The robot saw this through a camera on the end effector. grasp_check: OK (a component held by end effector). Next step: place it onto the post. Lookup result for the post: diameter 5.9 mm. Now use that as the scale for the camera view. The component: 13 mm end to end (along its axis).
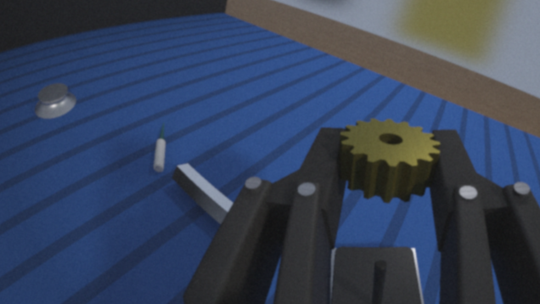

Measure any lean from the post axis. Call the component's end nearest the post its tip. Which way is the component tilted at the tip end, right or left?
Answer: Left
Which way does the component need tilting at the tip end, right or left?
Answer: Right
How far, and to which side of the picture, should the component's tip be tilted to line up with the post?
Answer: 3.3° to the right
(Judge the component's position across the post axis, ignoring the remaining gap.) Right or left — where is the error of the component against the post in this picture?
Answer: Left
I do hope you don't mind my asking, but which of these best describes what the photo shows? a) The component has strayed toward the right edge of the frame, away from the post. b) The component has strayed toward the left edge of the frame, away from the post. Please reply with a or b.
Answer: b
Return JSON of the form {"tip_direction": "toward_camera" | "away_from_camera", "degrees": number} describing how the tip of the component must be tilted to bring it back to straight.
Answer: {"tip_direction": "away_from_camera", "degrees": 5.6}
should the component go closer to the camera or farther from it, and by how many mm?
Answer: farther from the camera, 1.9 mm
